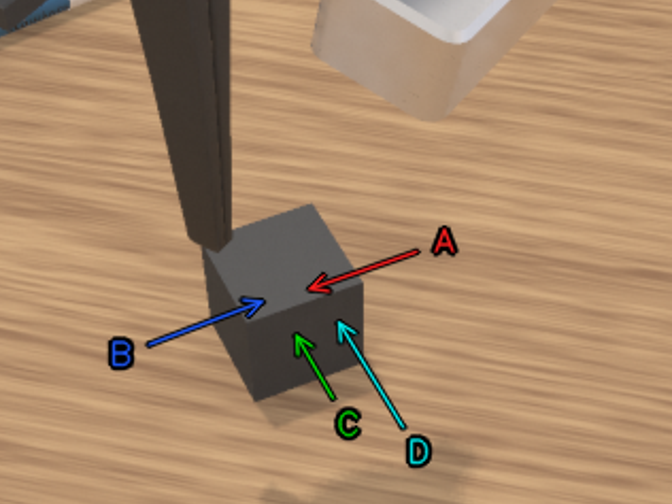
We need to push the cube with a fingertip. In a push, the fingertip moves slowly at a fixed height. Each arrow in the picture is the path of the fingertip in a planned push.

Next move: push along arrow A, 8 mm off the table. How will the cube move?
It slides, and turns counterclockwise by about 15° (seen from above).
